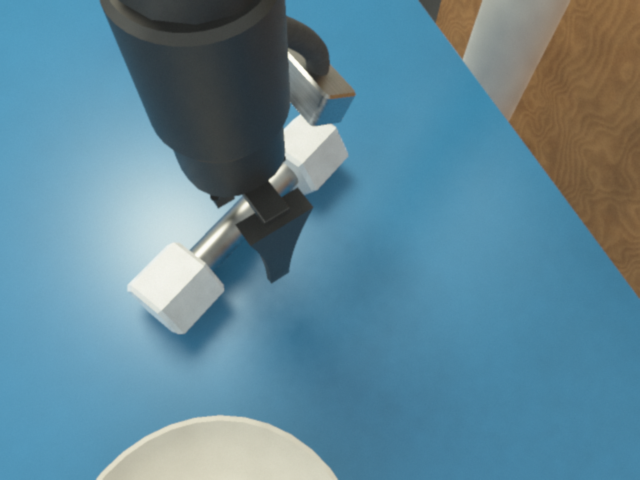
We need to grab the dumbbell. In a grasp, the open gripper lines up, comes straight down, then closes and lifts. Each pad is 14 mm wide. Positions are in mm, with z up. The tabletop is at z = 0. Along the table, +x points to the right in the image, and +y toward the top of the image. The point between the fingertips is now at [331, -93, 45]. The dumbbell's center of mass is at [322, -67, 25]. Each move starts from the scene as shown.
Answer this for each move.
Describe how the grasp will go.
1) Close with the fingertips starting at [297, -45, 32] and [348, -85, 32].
It slips out of the fingers as they lift.
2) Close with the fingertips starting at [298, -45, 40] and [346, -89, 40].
The fingers miss it, and close on air.
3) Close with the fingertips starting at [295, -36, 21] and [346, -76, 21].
It's held firmly, and lifts cleanly.
